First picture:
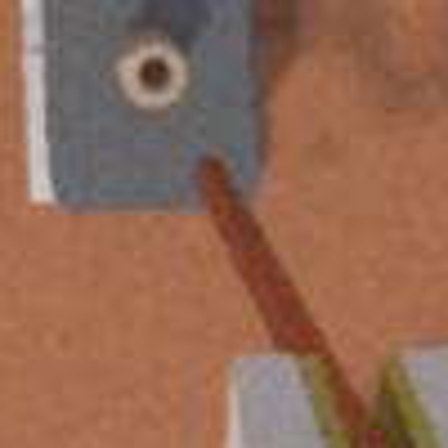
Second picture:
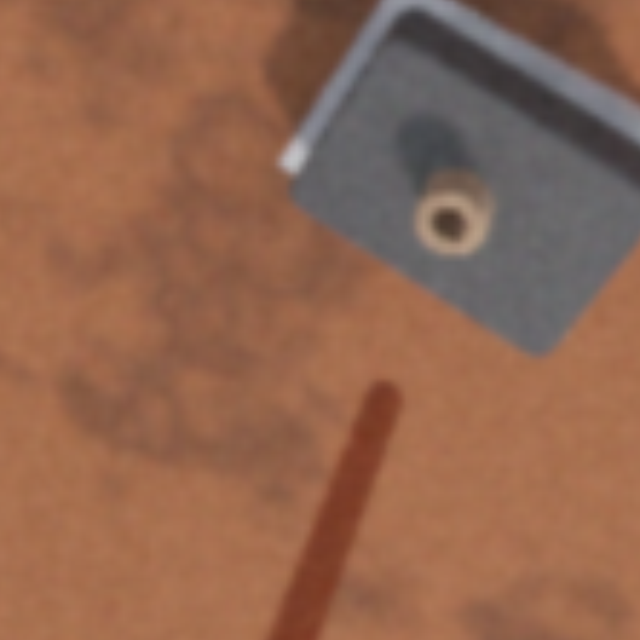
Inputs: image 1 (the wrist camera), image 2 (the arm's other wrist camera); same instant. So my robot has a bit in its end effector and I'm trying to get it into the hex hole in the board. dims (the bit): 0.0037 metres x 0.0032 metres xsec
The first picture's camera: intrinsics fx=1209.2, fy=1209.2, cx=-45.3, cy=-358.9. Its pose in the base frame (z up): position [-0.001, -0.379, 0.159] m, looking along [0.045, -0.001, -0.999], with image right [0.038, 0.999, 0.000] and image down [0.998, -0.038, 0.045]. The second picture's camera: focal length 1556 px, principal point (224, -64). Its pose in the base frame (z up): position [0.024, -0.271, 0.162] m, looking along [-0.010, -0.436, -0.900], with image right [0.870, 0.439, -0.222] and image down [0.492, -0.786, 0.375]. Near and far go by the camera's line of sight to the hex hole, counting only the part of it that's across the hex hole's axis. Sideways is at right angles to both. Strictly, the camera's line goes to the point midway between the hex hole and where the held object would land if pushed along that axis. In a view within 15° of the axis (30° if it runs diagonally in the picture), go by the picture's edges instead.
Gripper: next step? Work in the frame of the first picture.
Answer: It's lined up and straight, so guide it straight in.
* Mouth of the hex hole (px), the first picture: (155, 74)
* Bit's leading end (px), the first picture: (209, 174)
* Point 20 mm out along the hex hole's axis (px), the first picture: (186, 133)
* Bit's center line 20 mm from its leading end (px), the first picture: (262, 272)
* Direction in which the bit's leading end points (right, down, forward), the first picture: [0.01, 0.06, 1.00]
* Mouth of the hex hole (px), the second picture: (448, 224)
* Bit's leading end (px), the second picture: (385, 394)
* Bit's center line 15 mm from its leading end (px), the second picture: (344, 503)
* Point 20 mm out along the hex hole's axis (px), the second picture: (411, 326)
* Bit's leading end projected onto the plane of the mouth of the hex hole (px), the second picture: (447, 223)
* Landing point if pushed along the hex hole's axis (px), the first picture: (155, 72)

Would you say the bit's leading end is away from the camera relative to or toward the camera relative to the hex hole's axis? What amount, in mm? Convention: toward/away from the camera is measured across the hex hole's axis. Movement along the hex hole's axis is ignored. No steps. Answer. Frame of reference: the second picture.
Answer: 0 mm

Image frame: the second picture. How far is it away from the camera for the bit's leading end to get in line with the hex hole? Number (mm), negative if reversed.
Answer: 0
